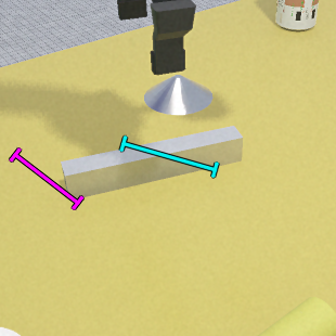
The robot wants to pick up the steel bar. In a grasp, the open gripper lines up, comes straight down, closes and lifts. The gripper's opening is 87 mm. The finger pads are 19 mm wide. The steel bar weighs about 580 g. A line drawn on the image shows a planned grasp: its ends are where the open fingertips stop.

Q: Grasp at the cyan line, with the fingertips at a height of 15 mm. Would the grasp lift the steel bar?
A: Yes
